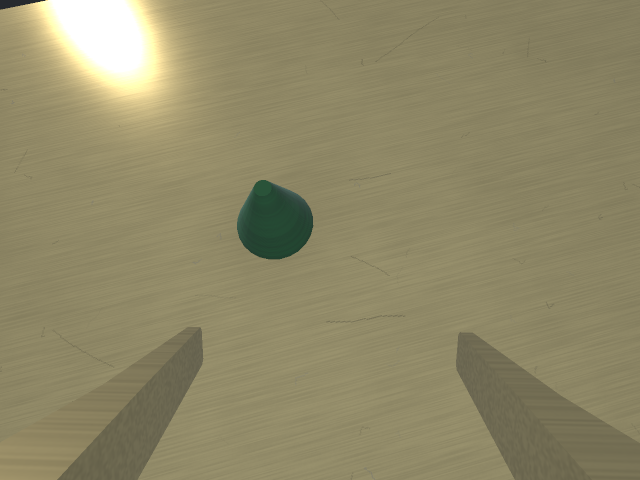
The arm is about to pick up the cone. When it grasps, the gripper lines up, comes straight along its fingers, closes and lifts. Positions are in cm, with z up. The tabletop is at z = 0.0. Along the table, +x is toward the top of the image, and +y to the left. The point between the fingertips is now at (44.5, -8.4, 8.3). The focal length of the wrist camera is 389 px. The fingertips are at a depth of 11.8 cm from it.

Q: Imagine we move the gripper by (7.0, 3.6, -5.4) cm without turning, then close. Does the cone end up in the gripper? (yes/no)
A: yes
